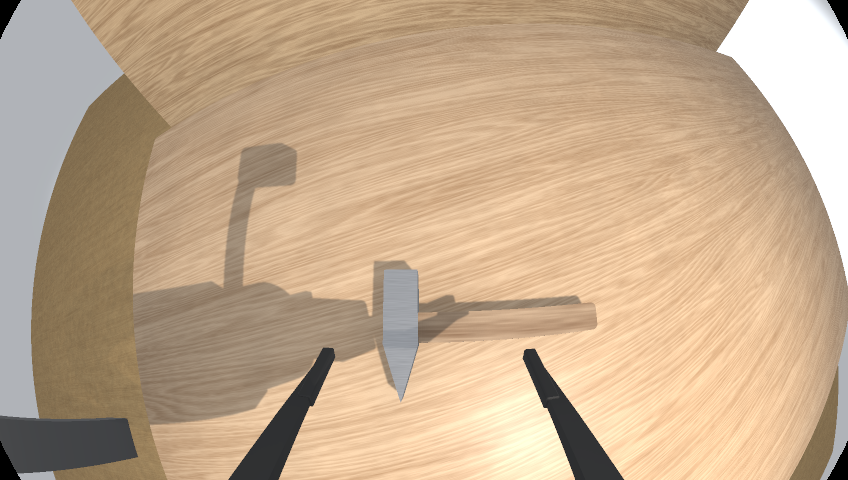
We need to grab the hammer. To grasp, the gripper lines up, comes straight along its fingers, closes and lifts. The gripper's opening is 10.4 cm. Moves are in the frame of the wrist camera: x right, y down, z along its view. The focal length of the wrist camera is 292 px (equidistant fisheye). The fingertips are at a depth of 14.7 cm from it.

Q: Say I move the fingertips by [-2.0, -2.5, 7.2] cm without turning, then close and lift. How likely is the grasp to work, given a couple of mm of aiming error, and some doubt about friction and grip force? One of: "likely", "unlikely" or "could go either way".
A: could go either way

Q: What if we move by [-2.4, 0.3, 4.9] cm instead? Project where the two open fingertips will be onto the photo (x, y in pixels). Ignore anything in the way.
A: [323, 329] and [467, 333]

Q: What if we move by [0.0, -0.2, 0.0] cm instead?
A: [334, 349] and [523, 350]

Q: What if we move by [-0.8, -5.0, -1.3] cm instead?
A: [307, 265] and [522, 266]

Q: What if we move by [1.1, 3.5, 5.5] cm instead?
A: [373, 369] and [510, 368]

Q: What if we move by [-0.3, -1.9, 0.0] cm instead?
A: [327, 320] and [520, 322]

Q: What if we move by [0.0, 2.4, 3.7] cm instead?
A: [352, 364] and [503, 365]

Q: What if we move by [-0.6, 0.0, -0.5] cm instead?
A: [321, 355] and [515, 358]

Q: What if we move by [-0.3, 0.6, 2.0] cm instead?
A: [339, 350] and [507, 352]
